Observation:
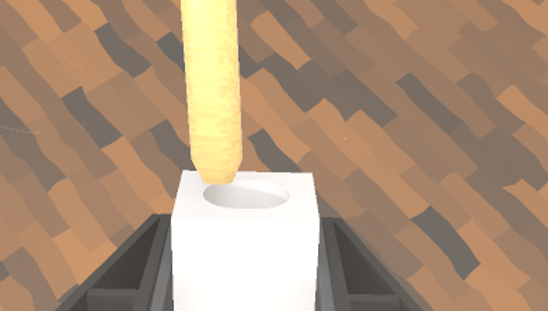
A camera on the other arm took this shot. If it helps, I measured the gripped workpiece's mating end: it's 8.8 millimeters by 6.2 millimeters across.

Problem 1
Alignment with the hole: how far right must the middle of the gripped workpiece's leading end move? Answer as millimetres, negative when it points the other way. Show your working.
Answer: Leading end at (218, 180), hole at (246, 194)
Gap along the axis ≈ 1.3 mm
Pushed straight in, it lands at (218, 187)
Its miss has a component of 28.6 px left
Scale that way ≈ 5.92 px/mm
Offset = 28.6 / 5.92 = 4.8 mm
Final answer: 4.8
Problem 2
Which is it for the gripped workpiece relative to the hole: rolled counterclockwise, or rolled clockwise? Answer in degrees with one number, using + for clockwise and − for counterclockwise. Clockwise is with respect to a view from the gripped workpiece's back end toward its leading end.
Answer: 19
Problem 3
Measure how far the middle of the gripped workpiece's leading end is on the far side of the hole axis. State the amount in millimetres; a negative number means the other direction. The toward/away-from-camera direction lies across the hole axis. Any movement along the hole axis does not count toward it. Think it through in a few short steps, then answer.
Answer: Leading end at (218, 180), hole at (246, 194)
Gap along the axis ≈ 1.3 mm
Pushed straight in, it lands at (218, 187)
Its miss has a component of 6.6 px farther from the camera
Scale that way ≈ 2.3 px/mm
Offset = 6.6 / 2.3 = 2.9 mm
Final answer: 2.9
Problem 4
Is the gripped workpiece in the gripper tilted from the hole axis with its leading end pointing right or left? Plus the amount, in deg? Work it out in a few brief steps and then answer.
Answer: Leading end at (218, 180)
20 mm back along its center line: (211, 62)
If it were straight, that would be at (217, 63)
The difference has a component of 6.5 px left
At about 6.27 px/mm, that's 6.5 / 6.27 = 1.0 mm
Its back end leans asin(1.0 / 20) = 3° that way, so its leading end points right
Final answer: 3° right
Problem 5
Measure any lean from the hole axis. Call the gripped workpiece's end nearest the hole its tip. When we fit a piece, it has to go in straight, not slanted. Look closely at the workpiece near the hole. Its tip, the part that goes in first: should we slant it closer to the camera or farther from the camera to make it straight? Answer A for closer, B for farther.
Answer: B
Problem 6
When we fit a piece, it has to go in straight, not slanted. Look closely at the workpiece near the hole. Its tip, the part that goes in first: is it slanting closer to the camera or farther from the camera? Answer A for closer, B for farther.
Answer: A
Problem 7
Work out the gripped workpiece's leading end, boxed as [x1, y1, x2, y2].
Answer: [202, 176, 233, 184]
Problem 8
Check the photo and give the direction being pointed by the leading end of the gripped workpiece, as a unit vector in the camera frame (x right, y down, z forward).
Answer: [0.03, 0.92, 0.39]
